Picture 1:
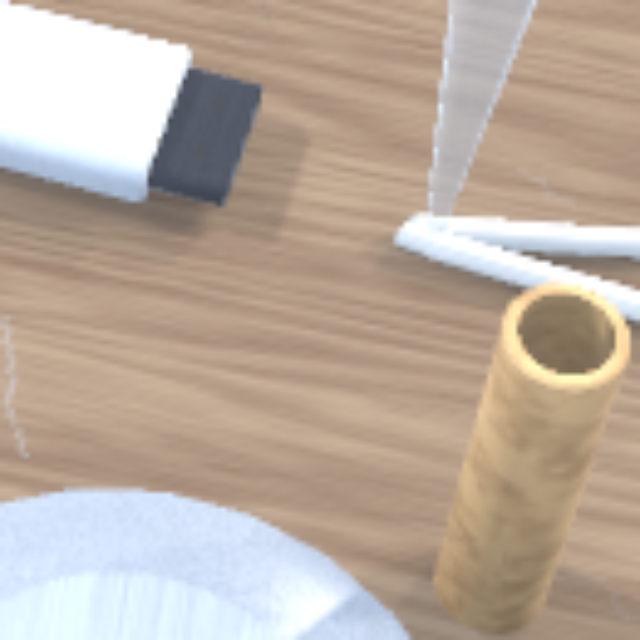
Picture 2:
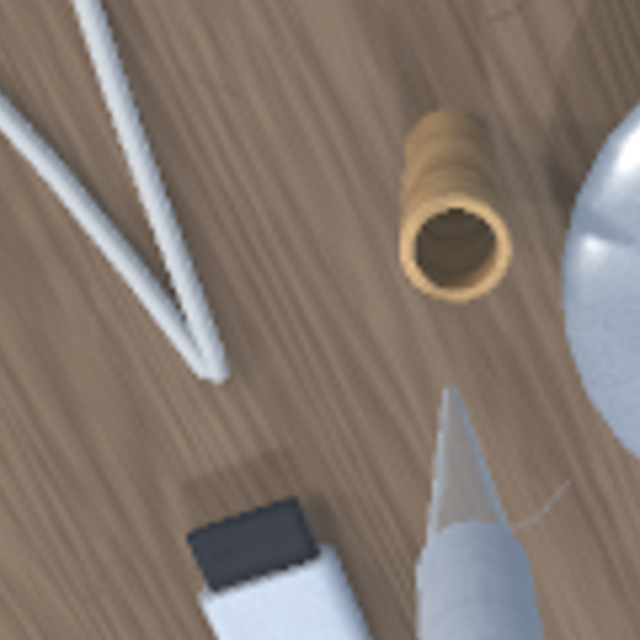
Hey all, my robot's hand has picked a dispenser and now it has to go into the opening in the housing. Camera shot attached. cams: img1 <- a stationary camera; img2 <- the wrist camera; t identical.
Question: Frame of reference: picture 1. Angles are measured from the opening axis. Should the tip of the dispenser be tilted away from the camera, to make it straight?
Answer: No
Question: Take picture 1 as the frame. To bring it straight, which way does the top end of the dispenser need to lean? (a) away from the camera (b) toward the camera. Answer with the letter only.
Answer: a
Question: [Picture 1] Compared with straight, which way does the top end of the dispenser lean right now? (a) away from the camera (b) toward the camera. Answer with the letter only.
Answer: b
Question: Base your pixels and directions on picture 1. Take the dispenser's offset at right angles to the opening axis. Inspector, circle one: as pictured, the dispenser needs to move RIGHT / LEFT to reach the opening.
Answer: Right
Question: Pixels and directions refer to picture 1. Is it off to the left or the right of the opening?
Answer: left
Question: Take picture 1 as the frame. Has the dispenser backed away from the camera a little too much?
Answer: Yes
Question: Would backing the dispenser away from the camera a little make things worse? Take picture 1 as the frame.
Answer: Yes
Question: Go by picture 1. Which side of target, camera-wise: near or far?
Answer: Far.
